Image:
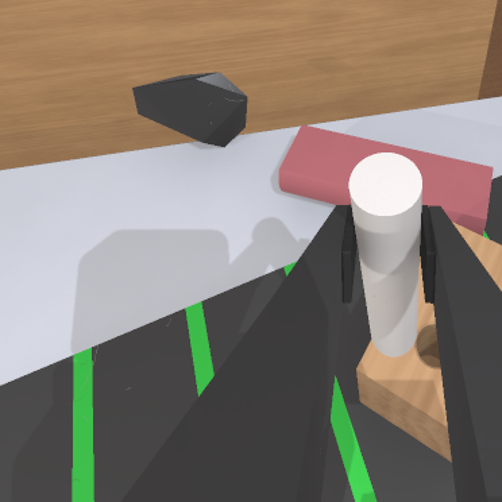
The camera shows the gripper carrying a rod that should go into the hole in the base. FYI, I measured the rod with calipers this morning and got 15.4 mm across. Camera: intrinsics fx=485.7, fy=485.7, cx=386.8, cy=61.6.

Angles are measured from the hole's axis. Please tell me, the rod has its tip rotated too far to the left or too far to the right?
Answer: Too far to the right.

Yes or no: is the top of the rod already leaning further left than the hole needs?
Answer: yes

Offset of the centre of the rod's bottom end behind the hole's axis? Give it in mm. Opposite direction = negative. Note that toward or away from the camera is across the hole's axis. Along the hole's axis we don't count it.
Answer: -11.3

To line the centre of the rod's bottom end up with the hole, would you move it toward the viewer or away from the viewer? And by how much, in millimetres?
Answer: away, 11.3 mm
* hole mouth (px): (435, 344)
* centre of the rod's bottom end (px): (393, 331)
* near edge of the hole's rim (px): (433, 366)
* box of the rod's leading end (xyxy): [371, 307, 416, 356]
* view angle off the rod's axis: 18°
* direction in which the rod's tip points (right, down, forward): [0.03, 0.73, 0.68]
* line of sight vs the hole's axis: 17°
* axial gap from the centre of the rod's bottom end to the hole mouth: 39.5 mm
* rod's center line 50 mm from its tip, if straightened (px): (397, 264)
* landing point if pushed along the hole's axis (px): (392, 366)
